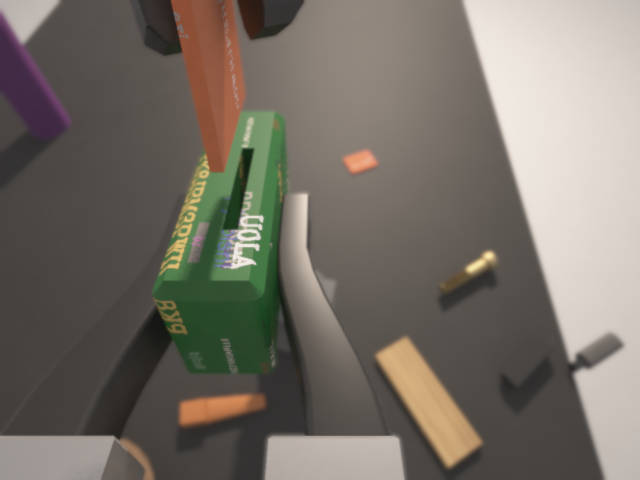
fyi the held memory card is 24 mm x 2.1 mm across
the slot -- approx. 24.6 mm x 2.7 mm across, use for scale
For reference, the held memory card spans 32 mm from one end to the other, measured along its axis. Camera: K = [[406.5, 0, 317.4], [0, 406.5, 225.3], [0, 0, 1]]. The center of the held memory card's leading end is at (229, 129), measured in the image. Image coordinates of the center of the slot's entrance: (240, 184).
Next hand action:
It's lined up and straight, so slide it straight in.
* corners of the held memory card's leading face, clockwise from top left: (234, 96), (245, 96), (224, 173), (210, 173)
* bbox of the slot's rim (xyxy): [222, 147, 254, 229]
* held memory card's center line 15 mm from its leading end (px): (214, 36)
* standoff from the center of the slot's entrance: 12 mm
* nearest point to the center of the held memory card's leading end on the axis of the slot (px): (231, 129)
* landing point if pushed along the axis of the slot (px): (239, 184)
